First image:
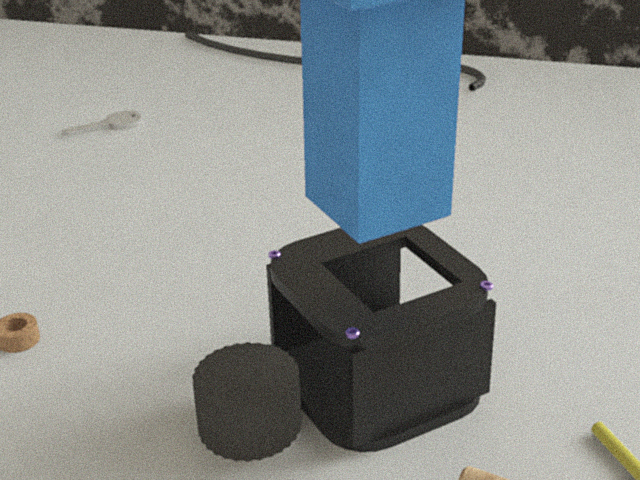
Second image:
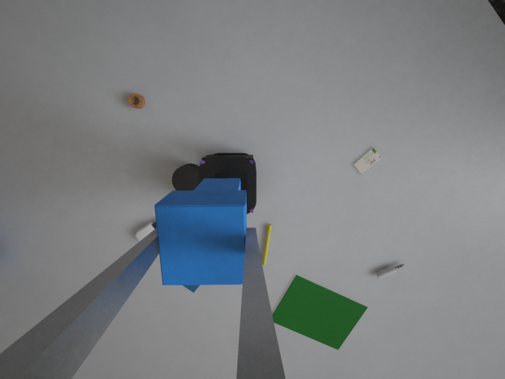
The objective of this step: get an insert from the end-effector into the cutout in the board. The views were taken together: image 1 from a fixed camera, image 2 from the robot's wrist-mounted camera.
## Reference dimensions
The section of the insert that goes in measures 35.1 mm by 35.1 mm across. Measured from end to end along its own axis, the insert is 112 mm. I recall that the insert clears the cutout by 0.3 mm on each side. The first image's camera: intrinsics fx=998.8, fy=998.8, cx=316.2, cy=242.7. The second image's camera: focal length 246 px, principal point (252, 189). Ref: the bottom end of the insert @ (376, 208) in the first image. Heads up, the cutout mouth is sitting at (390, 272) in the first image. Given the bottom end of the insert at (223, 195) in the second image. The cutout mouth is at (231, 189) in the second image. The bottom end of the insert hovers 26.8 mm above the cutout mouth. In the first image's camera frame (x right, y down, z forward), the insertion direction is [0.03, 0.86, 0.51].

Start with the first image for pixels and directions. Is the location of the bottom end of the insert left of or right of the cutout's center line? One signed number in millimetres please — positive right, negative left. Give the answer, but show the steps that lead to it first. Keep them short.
Tip at (376, 208), cutout at (390, 272)
Gap along the axis ≈ 26.8 mm
Pushed straight in, it lands at (376, 276)
Its miss has a component of 13.8 px left
Scale that way ≈ 2.89 px/mm
Offset = 13.8 / 2.89 = 4.8 mm
Answer: -4.8
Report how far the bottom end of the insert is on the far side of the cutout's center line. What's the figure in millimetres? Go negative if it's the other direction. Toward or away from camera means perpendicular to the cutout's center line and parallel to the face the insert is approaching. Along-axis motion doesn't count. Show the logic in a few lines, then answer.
The first image: tip at (376, 208), cutout at (390, 272)
The second image: tip at (223, 195), cutout at (231, 189)
Let g be the gap along the axis, d the offset away from the first image's camera, and s the offset to the right in the first image
s ≈ -4.8 mm
In the first image it looks 21.0 mm out along the axis: 0.84 g + 0.54 d = 21.0
In the second image it looks 8.3 mm out along the axis: 0.24 g - 0.95 d + 0.19 s = 8.3
Solving: g = 26.9 mm, d = -2.9 mm
Answer: -2.9
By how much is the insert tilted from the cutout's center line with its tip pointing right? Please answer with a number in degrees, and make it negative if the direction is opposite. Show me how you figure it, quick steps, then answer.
Tip at (376, 208)
50 mm back along its center line: (379, 65)
If it were straight, that would be at (377, 65)
The difference has a component of 2.0 px right
At about 3.28 px/mm, that's 2.0 / 3.28 = 0.6 mm
Its back end leans asin(0.6 / 50) = 1° that way, so its tip points left
Answer: -1
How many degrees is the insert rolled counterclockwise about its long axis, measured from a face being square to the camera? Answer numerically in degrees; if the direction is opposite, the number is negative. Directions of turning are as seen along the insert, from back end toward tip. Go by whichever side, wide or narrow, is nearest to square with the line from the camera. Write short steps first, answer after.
Across its tip, its midline runs from (333, 221) to (418, 196)
Square to the camera, that would run from (327, 207) to (426, 209)
So it's rolled about 32° counterclockwise
Answer: 32
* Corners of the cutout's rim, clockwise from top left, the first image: (320, 262), (405, 236), (463, 281), (373, 312)
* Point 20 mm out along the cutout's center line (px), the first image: (391, 222)
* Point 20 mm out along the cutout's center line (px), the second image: (229, 193)
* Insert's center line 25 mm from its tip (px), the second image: (220, 202)
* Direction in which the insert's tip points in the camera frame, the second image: [-0.01, -0.24, 0.97]
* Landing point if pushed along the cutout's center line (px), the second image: (226, 189)
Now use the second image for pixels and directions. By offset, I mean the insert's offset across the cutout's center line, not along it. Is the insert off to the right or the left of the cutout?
It's off to the left.
